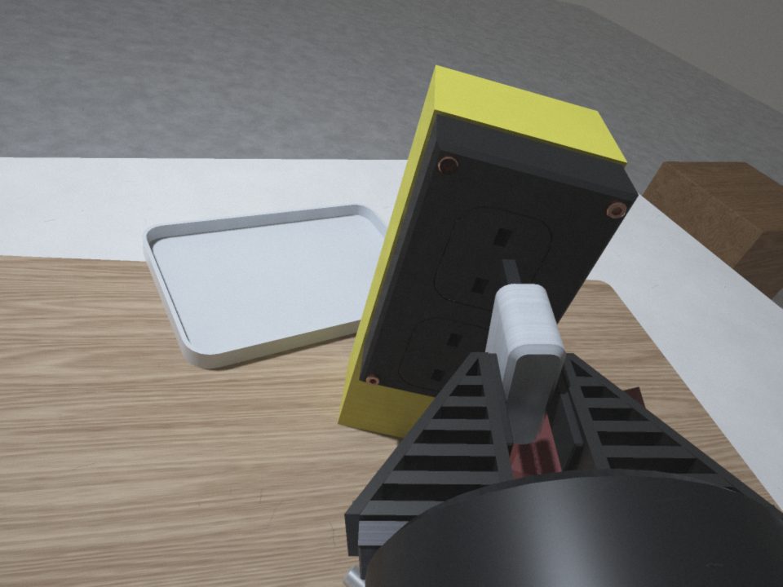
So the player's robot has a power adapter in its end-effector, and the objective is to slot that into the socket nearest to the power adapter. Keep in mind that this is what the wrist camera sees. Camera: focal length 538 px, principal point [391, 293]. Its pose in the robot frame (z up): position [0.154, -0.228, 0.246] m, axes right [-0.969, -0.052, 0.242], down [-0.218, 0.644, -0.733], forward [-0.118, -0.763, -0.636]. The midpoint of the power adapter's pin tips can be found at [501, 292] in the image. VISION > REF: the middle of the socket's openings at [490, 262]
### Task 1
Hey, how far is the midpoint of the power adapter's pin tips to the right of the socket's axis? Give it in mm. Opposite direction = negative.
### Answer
2.4
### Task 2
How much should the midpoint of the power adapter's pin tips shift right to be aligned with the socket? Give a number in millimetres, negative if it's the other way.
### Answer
-2.4
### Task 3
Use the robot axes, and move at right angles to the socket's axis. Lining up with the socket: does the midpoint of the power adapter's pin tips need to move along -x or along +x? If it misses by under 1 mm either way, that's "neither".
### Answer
+x
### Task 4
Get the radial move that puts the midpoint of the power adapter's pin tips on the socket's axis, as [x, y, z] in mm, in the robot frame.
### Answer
[2.6, -0.1, -0.1]
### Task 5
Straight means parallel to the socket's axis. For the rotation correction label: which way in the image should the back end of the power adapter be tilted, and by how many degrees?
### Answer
Left, 3°
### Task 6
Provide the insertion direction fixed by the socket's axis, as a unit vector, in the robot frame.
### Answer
[-0.02, -1.00, 0.00]
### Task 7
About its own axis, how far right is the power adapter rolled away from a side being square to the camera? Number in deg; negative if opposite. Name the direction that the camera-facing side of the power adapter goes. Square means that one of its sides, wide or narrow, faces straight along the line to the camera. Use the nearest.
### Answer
18
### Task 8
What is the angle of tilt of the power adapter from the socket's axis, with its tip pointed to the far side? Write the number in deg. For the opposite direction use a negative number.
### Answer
-2
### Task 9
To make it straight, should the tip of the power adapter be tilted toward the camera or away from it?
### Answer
The tip should be tilted 2° away from the camera.
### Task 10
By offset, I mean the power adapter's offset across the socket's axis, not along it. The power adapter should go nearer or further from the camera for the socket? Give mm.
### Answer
Nearer, 1.1 mm.
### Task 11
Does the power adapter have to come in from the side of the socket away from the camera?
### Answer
Yes
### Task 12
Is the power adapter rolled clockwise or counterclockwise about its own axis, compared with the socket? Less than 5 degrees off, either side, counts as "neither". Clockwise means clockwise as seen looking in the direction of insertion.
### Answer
counterclockwise
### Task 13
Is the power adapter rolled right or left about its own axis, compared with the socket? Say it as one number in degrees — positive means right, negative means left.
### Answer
-13
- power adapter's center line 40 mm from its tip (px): [523, 388]
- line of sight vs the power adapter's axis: 42 degrees
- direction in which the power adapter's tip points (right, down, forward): [0.00, -0.66, 0.75]
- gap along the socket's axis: 15.6 mm
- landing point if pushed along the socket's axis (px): [497, 264]
